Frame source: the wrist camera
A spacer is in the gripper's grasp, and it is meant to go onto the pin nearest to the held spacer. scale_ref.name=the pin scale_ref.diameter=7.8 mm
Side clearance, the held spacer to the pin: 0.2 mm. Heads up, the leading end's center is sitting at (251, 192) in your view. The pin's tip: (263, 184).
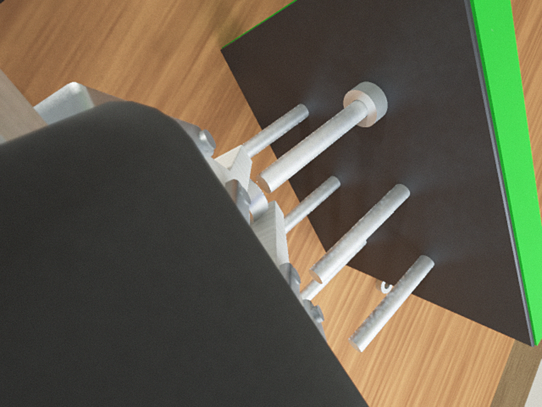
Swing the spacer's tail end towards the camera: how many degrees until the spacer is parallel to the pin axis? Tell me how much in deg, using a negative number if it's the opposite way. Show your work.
If it were straight, the spacer would be seen about 72° from end-on
It's seen about 68° from end-on
Its tail end leans 72 - 68 = 4° nearer to the camera, so its leading end points further from the camera
Answer: -4
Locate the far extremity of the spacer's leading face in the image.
(244, 198)
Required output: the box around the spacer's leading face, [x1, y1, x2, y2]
[234, 173, 268, 211]
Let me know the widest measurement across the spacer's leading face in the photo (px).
48
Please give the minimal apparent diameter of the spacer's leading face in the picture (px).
18
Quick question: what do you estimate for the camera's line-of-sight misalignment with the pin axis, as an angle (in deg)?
69
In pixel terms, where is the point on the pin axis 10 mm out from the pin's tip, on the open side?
(241, 201)
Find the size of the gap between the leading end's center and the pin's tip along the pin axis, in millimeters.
5.1
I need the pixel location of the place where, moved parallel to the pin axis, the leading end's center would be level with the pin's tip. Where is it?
(262, 184)
